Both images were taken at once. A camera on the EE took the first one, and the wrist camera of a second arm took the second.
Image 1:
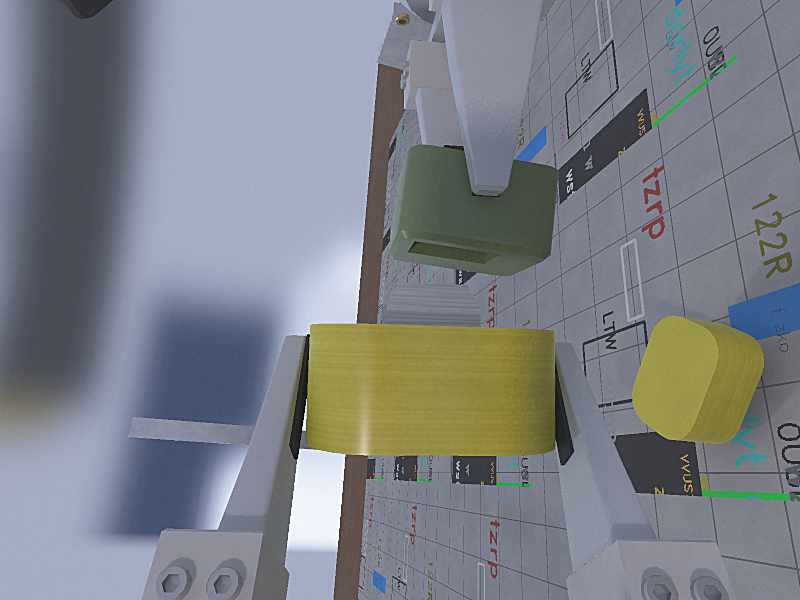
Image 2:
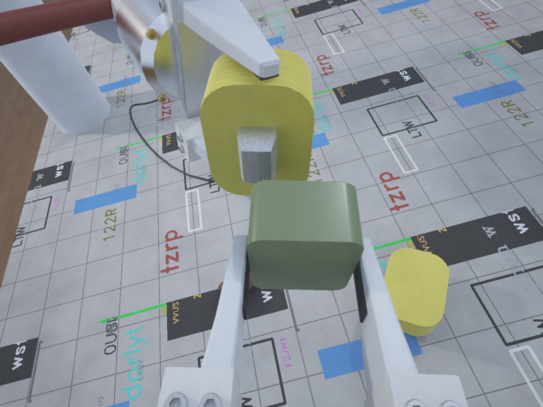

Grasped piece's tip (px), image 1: (429,286)
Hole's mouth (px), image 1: (451,253)
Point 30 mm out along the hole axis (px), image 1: (438,360)
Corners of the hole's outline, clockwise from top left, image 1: (414,241), (500,254), (484,264), (407,252)
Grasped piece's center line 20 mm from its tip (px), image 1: (427,365)
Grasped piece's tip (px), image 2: (256,168)
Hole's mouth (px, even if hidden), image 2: (286,204)
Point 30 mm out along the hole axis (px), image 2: (286,146)
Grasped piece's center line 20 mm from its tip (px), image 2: (259,135)
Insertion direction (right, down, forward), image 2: [-0.03, 0.83, -0.56]
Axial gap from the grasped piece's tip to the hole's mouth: 12.0 mm
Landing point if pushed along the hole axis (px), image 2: (255,193)
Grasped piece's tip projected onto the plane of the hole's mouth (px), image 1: (435,240)
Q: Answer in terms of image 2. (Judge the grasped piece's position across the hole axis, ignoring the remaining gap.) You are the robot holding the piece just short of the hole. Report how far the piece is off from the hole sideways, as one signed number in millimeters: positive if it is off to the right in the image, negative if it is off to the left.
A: -11.9 mm
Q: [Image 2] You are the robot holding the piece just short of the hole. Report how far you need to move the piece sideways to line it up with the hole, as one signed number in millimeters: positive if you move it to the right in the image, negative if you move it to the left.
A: +11.9 mm
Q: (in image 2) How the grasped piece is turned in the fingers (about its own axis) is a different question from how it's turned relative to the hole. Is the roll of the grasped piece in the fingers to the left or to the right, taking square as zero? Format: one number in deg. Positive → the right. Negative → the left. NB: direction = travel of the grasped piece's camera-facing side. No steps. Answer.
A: -6
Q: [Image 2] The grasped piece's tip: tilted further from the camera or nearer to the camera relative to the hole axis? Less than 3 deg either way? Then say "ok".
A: Nearer
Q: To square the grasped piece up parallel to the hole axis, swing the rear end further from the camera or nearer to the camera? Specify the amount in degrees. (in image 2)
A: 6 deg nearer
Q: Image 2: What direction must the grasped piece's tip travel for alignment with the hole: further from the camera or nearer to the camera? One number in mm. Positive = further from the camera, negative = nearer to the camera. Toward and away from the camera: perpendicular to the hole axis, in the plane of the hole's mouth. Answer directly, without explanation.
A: 6.6
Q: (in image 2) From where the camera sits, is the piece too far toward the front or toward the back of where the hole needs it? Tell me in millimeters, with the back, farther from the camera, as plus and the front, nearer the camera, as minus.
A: -6.6 mm
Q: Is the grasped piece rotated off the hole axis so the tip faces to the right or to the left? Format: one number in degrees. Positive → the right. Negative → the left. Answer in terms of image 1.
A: -6
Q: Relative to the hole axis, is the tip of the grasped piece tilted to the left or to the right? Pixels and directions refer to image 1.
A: Left
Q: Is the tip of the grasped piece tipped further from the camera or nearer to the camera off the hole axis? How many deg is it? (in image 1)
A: 1 deg nearer
